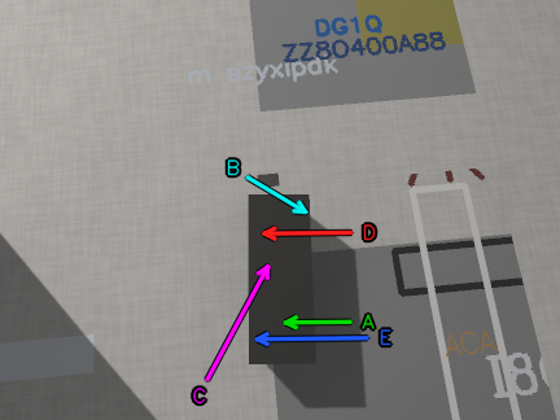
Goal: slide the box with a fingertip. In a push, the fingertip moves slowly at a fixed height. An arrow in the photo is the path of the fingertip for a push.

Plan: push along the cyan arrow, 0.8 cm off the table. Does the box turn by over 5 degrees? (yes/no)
yes
